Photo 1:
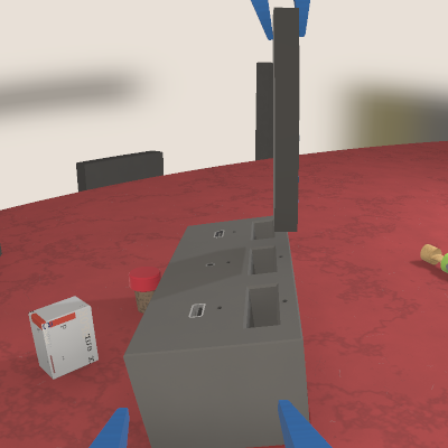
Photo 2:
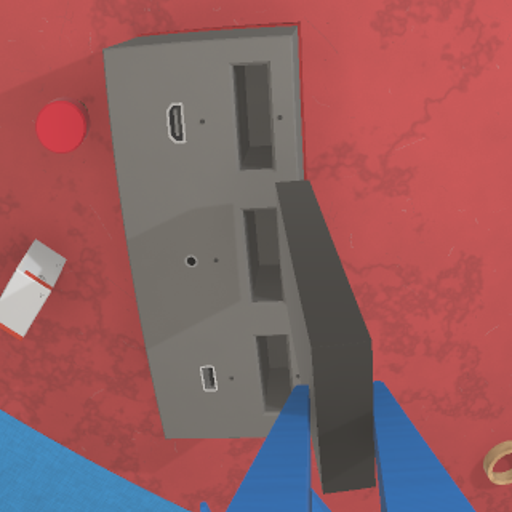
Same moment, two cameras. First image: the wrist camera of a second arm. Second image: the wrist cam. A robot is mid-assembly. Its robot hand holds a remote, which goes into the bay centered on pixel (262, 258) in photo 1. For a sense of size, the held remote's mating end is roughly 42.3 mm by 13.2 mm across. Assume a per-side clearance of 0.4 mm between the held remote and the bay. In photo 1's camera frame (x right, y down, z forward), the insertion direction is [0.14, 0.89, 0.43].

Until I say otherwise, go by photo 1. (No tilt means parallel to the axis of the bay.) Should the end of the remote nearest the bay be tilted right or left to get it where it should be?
right
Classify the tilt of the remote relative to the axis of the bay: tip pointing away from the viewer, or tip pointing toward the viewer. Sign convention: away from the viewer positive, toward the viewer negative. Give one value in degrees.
0
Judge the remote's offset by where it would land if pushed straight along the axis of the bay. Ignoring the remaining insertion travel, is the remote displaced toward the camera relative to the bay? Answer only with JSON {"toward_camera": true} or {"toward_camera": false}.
{"toward_camera": false}
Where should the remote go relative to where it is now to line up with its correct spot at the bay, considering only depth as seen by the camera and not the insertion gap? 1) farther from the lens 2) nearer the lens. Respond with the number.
2
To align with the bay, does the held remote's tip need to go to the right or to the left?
left
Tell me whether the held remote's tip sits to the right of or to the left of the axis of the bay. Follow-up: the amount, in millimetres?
right, 15.9 mm
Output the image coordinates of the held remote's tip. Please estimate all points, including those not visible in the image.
(284, 221)
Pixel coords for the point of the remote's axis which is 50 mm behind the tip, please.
(285, 140)
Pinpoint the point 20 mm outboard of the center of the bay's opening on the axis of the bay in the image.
(258, 226)
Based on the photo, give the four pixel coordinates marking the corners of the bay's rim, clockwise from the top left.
(251, 248), (273, 245), (274, 271), (249, 274)
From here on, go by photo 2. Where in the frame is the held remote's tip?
(295, 232)
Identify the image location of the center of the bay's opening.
(263, 258)
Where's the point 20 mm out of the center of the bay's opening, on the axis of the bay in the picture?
(259, 278)
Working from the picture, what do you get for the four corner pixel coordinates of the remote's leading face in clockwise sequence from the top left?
(275, 182), (309, 179), (314, 279), (282, 282)
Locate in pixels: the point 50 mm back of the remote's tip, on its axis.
(308, 285)
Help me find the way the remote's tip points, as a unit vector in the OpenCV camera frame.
[-0.21, -0.36, 0.91]
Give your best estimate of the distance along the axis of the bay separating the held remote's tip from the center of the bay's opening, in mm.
16.1 mm
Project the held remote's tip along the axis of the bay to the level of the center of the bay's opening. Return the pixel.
(296, 218)
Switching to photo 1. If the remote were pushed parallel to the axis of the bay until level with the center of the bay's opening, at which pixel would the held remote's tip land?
(287, 246)
